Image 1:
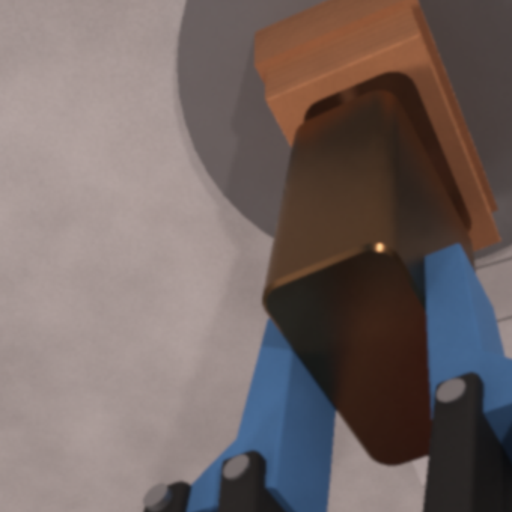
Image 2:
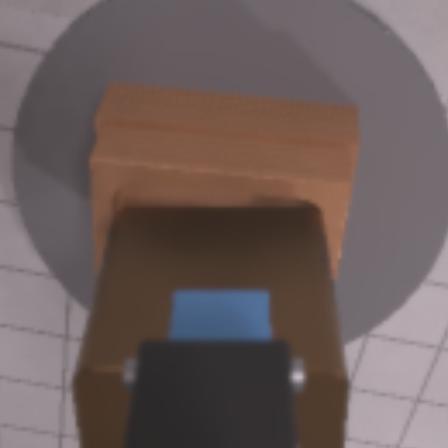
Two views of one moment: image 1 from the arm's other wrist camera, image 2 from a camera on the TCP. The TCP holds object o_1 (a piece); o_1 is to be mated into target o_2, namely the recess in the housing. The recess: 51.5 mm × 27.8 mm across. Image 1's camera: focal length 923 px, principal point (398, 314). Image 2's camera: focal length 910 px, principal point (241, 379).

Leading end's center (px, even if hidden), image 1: (386, 194)
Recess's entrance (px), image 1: (391, 176)
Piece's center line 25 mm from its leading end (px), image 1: (385, 252)
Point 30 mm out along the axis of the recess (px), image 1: (406, 245)
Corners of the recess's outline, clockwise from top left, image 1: (294, 110), (406, 63), (477, 234), (379, 272)
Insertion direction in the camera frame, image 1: [-0.11, -0.63, 0.77]
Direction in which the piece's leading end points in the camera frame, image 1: [0.00, -0.61, 0.80]
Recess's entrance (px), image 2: (216, 239)
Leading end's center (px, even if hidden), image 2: (218, 254)
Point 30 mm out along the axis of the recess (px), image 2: (203, 314)
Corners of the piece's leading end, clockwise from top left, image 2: (112, 207), (322, 207), (316, 298), (121, 298)
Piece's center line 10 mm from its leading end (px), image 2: (217, 276)
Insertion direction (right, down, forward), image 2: [0.08, -0.67, 0.74]
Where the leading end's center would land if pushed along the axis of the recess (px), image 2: (221, 234)
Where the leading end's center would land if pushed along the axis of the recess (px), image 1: (383, 175)

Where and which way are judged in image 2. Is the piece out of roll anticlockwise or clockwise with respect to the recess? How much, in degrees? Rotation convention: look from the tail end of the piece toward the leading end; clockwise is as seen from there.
Anticlockwise, 4.2°

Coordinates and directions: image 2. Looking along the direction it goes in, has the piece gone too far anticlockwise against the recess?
Yes

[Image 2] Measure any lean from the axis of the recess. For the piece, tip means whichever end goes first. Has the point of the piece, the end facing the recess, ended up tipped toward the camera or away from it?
Away from it

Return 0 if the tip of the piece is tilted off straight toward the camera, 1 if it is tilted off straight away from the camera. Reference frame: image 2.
1

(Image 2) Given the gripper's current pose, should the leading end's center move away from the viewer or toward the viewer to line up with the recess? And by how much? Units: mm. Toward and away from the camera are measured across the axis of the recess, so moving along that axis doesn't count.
Away, 1.9 mm

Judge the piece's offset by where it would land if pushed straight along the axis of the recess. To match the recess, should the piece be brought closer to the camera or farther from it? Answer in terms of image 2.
Farther

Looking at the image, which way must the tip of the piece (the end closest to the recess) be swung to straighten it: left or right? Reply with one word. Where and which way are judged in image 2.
right

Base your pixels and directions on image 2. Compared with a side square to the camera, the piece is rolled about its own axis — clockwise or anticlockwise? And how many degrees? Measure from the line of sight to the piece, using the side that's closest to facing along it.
Anticlockwise, 2.9°
